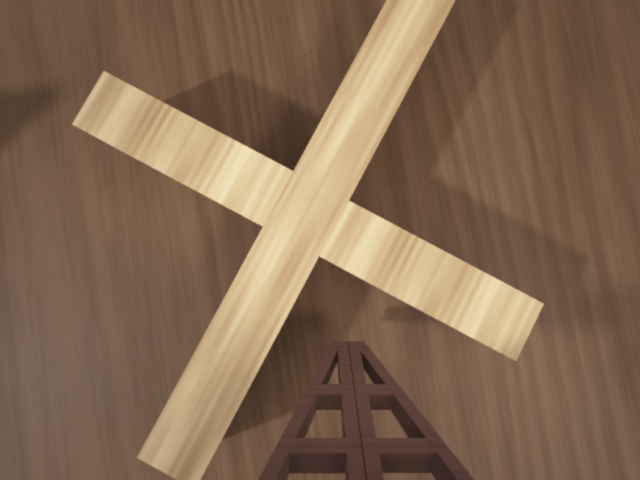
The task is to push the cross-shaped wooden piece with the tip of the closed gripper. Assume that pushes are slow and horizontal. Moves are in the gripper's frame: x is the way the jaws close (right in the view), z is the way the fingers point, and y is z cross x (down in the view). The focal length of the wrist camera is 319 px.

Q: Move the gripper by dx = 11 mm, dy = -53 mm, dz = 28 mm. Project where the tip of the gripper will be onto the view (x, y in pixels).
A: (381, 159)

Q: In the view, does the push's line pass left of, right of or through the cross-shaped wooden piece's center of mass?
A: Right of it

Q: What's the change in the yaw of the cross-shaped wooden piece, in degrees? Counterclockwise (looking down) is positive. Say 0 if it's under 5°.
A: 27
